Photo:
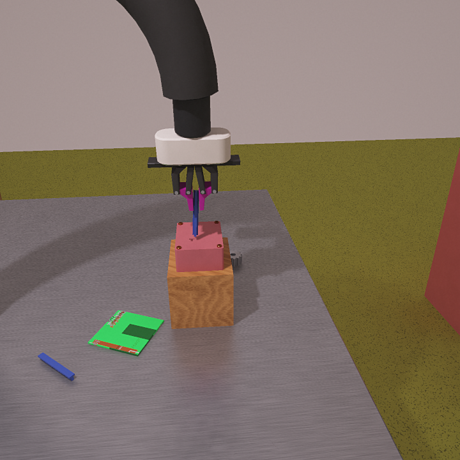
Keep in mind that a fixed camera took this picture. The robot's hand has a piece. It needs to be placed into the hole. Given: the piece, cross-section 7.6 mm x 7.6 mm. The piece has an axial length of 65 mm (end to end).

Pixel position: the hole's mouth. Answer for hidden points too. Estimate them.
(191, 239)

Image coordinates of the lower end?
(195, 235)

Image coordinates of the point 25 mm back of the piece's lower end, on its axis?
(195, 218)

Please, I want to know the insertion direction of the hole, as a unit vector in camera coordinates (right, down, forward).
[0.01, 0.90, 0.44]

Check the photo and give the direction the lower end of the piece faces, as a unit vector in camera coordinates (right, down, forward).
[-0.06, 0.90, 0.44]

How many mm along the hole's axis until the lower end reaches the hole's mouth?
7 mm

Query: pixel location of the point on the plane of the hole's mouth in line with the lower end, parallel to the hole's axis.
(195, 239)

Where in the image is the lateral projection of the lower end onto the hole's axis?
(191, 235)

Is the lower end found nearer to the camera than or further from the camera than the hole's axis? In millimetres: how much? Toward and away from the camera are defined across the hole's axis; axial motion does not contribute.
Unclear from this view: probably between 7 mm nearer and 6 mm further. A closer look or another angle would help.

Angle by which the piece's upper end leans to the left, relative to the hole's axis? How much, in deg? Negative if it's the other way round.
-4

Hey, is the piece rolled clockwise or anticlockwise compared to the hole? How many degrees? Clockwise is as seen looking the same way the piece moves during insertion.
Hard to tell from this view: probably between 23° clockwise and 61° anticlockwise. A closer look or another angle would help.

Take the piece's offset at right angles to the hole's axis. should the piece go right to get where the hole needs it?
no

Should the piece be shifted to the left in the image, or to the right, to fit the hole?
It should be shifted to the left.
